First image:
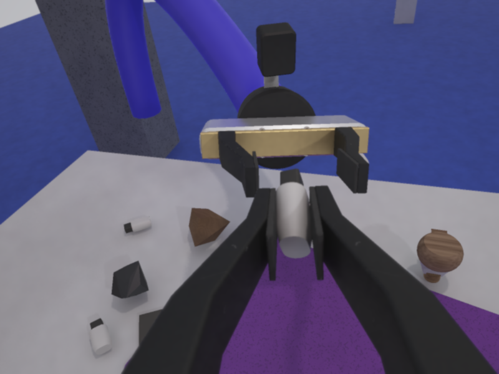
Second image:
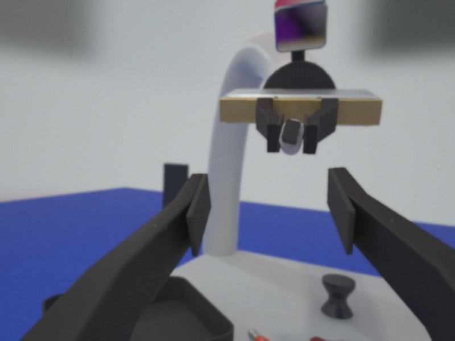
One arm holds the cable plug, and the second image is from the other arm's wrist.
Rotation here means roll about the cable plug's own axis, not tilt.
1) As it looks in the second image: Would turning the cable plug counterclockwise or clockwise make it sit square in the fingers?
Counterclockwise
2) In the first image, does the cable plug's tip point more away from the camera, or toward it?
Away
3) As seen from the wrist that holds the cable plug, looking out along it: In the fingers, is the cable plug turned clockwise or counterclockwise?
Counterclockwise
